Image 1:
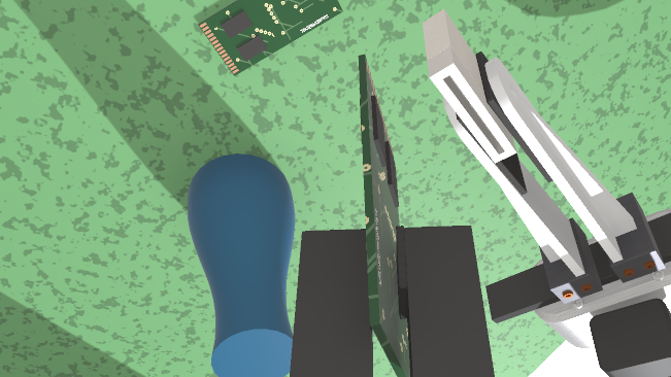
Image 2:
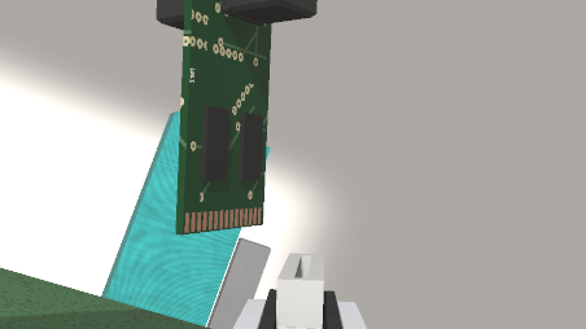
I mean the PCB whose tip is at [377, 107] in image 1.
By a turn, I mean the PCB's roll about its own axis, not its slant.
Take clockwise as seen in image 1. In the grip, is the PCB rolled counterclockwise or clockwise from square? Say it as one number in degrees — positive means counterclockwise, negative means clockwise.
11
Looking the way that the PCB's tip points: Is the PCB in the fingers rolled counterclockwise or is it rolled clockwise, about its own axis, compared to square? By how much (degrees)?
Counterclockwise, 11°
